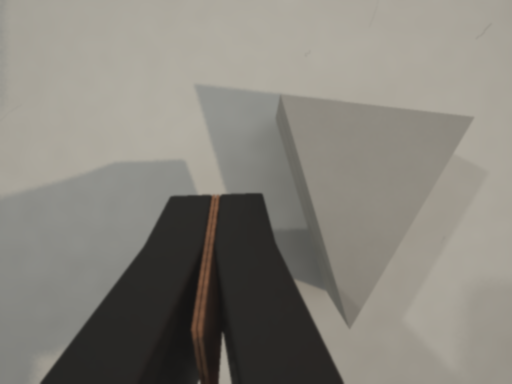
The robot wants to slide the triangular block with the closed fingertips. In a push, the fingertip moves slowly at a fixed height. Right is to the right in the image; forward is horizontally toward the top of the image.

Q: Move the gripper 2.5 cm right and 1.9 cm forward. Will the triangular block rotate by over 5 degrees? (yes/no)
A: yes

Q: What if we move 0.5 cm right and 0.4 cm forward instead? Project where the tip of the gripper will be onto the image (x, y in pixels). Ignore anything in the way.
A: (241, 221)
